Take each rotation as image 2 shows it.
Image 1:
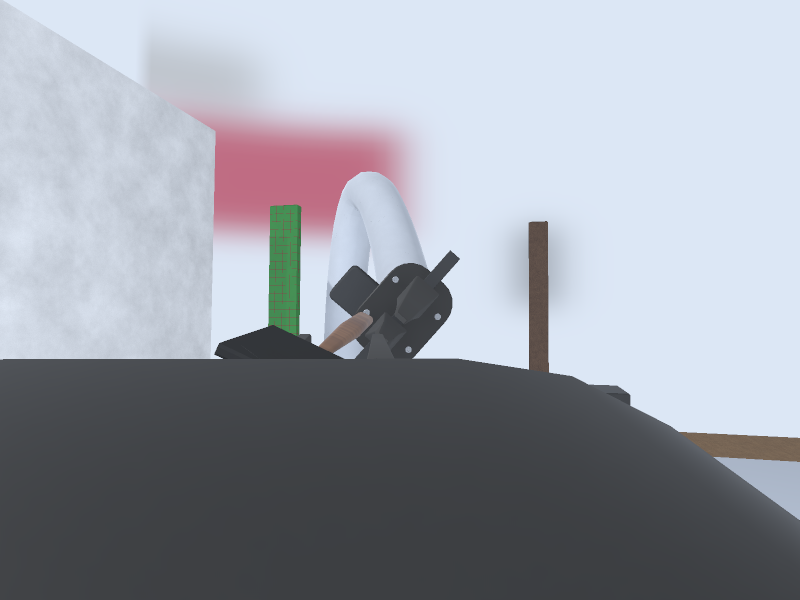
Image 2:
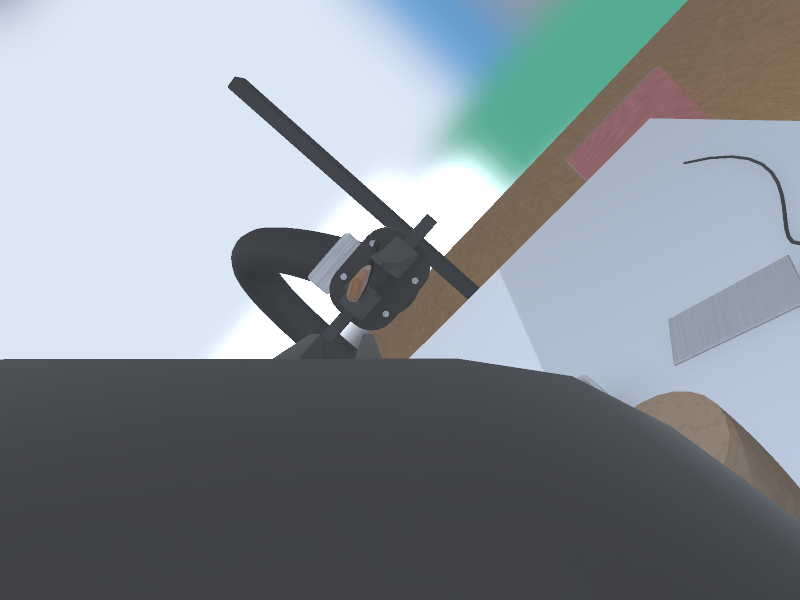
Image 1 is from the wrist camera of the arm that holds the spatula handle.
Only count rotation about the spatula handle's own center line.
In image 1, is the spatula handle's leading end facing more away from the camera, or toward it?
Away
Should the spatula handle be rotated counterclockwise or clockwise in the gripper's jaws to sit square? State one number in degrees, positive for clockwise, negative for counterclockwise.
25
